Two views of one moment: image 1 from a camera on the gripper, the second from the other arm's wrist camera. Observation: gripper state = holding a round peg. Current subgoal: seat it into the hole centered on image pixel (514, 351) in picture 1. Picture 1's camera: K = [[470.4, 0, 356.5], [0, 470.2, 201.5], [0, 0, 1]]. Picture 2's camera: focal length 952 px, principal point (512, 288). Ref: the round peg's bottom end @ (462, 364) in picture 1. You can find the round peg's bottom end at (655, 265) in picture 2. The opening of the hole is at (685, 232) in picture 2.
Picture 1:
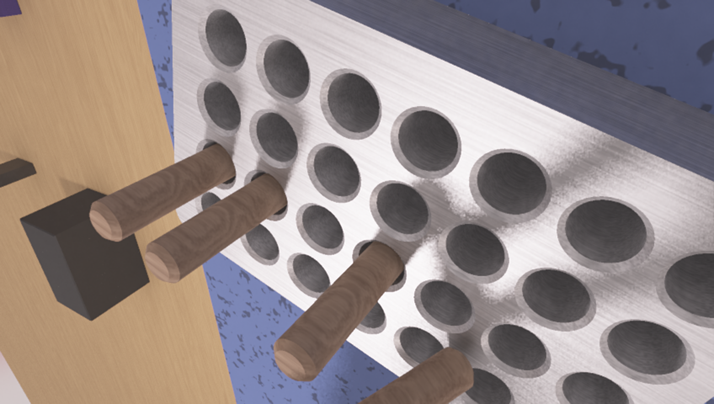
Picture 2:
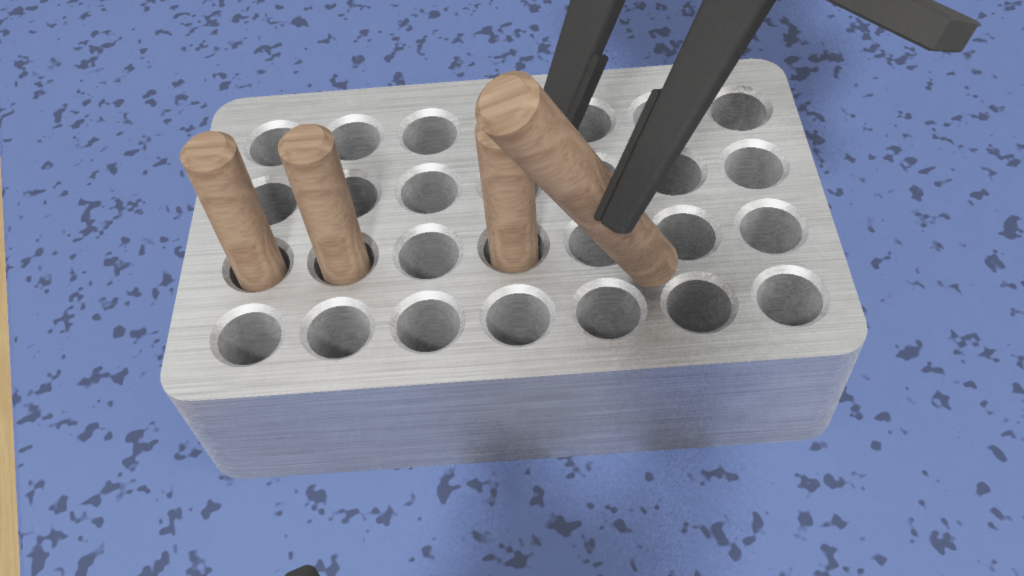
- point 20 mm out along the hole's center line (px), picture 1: (493, 403)
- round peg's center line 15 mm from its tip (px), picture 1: (424, 389)
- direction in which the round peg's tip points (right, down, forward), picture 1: [0.84, -0.36, 0.40]
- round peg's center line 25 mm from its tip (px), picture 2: (622, 229)
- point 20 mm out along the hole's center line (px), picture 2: (691, 182)
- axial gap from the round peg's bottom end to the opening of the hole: 0.35 cm
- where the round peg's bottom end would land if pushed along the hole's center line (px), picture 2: (654, 273)
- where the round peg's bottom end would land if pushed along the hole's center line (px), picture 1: (466, 356)
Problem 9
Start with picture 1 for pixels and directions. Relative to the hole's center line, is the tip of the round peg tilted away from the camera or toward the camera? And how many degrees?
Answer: toward, 11 degrees
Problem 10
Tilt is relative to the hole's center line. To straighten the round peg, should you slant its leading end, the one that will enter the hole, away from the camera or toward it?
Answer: away
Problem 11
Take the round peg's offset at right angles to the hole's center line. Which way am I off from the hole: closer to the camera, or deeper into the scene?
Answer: Deeper into the scene.
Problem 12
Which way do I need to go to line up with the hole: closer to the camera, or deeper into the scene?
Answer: Closer to the camera.
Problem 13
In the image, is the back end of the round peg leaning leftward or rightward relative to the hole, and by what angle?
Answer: Leftward, 25°
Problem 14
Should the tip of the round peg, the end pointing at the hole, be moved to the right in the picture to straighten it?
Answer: No
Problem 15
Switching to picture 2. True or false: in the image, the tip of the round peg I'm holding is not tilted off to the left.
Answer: True
